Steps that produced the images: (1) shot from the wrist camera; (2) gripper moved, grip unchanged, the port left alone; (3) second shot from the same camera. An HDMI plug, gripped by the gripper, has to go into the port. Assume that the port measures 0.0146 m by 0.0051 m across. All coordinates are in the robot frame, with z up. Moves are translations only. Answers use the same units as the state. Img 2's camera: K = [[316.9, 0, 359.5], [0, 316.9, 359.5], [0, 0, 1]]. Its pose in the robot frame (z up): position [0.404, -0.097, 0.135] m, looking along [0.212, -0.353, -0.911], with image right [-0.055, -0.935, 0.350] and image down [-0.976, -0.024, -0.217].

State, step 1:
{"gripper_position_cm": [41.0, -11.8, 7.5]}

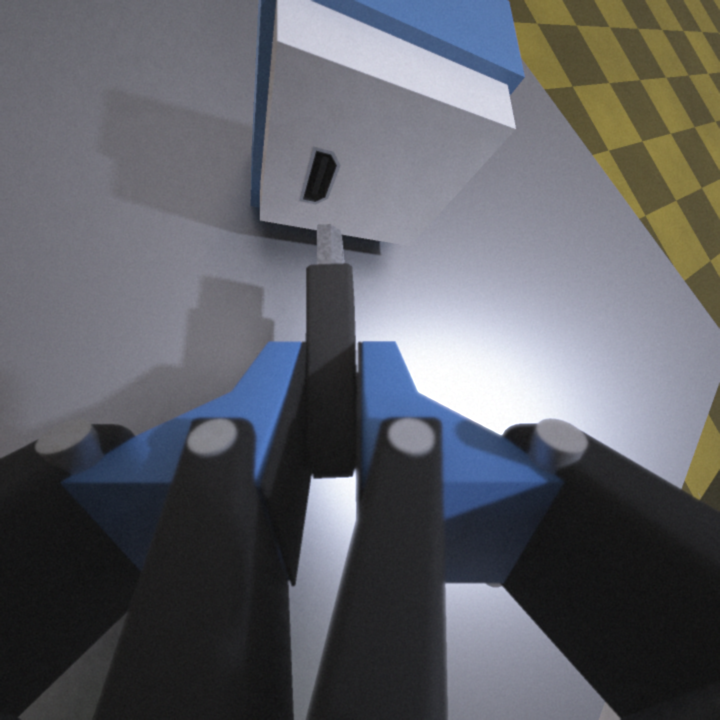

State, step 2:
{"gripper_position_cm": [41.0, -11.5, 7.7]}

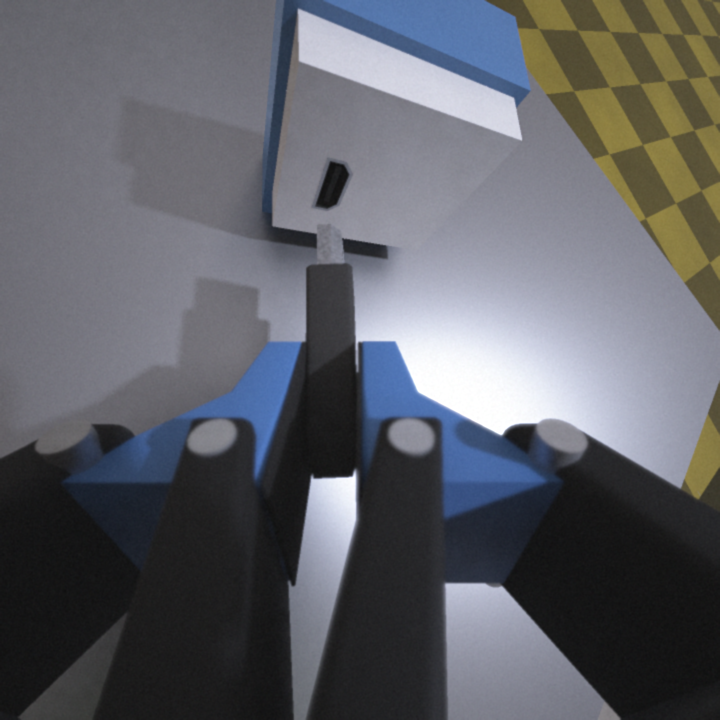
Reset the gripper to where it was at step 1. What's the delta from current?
[0.0, -0.3, -0.2]
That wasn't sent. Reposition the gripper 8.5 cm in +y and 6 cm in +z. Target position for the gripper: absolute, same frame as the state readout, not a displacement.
[41.0, -3.0, 13.7]
